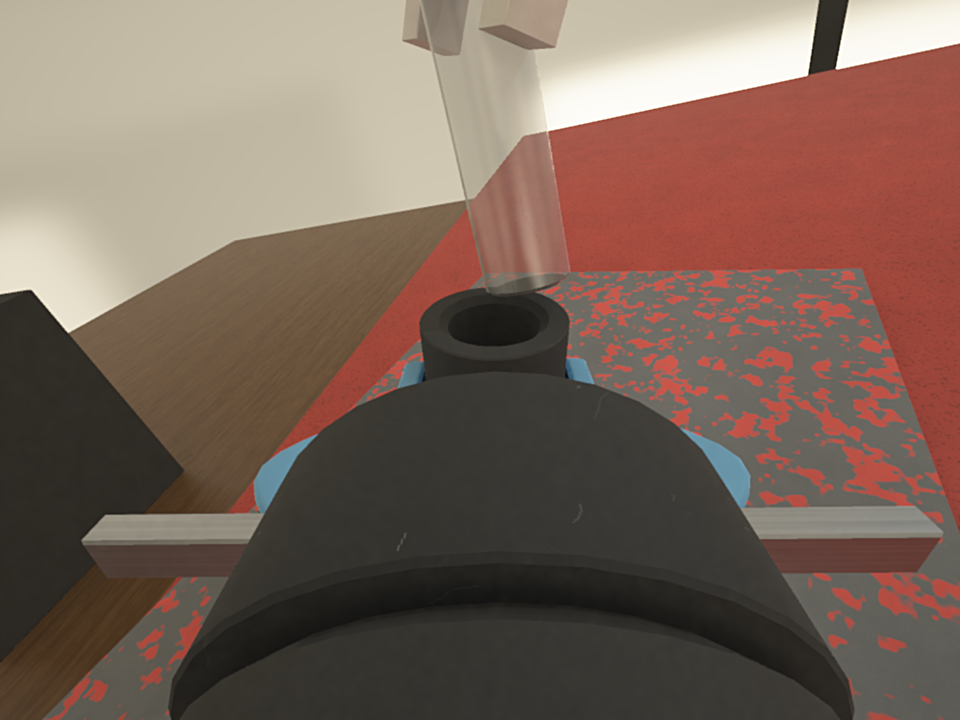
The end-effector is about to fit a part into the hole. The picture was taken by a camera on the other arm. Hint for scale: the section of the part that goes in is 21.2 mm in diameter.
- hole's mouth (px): (493, 317)
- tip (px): (528, 284)
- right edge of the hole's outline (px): (541, 317)
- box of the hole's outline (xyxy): [447, 297, 541, 342]
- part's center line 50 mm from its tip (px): (483, 55)
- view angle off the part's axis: 78 deg
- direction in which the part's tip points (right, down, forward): [0.23, 0.91, 0.35]
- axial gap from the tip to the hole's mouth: 6.4 mm
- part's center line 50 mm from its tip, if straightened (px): (535, 37)
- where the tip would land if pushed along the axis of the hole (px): (527, 307)
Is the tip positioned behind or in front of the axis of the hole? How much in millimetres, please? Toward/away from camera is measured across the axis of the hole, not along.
behind, 5.5 mm
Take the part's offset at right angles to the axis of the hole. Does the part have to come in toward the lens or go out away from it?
in
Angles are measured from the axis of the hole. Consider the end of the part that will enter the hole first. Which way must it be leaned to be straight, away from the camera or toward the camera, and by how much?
Away from the camera, 12°
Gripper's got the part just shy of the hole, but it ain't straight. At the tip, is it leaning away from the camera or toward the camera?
Toward
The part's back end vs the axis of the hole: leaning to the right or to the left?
left
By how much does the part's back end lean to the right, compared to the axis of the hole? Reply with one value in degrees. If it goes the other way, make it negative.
-12
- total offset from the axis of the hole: 10.1 mm
